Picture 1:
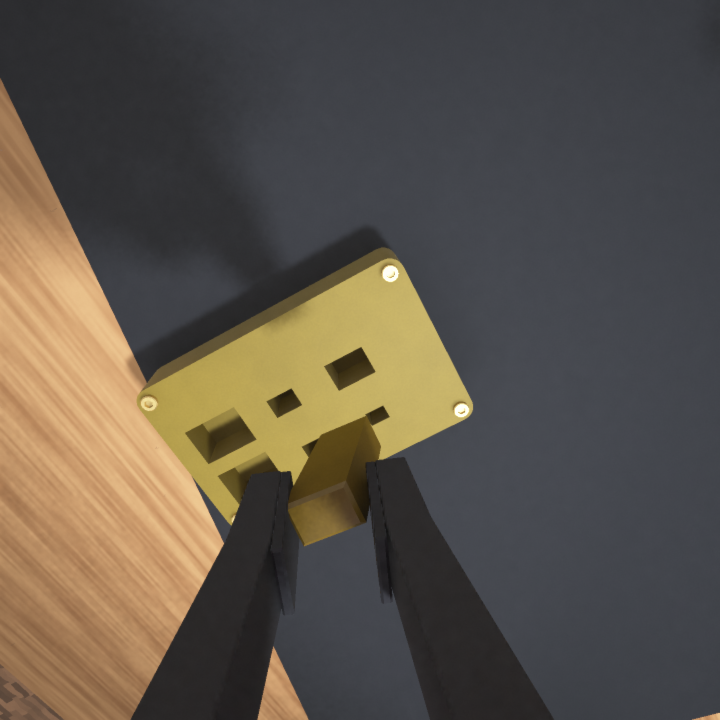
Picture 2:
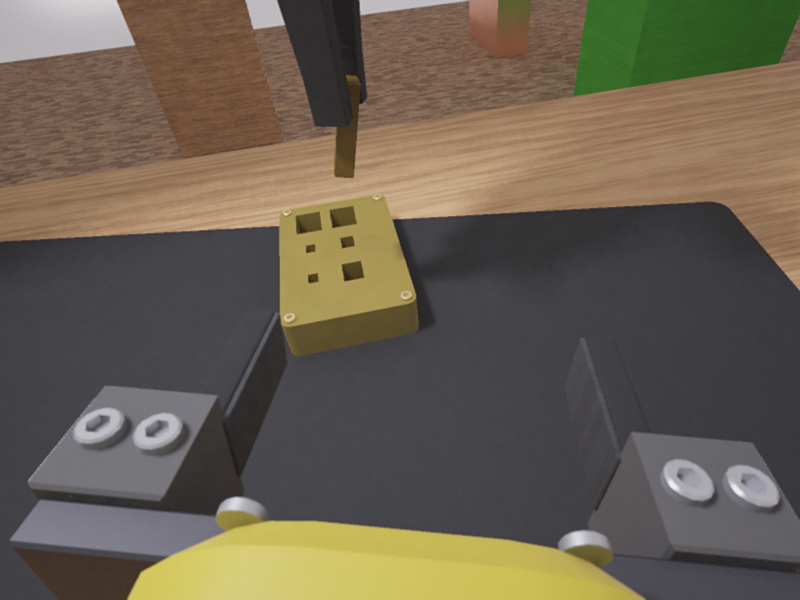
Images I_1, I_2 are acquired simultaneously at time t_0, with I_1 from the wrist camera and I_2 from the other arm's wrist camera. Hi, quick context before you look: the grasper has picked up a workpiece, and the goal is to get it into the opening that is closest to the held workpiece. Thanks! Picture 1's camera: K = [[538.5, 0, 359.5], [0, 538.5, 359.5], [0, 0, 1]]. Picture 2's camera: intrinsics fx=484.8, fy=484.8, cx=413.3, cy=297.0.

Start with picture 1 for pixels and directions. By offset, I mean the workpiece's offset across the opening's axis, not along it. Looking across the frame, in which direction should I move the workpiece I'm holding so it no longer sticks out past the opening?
To the right.

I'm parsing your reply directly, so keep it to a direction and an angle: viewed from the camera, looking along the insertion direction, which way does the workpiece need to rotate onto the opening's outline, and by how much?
counterclockwise 3°

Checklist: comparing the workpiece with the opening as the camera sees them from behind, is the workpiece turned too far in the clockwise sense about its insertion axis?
Yes

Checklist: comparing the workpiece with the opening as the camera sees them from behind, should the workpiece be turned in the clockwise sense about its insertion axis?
No

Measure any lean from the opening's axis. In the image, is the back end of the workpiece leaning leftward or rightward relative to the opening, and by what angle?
Leftward, 9°

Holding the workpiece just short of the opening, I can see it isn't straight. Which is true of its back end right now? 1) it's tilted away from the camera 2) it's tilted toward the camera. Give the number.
2

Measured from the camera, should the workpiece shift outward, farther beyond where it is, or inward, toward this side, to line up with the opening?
Outward

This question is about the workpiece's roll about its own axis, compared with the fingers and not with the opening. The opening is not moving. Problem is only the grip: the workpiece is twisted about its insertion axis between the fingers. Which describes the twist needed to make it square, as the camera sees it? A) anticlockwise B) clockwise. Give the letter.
B
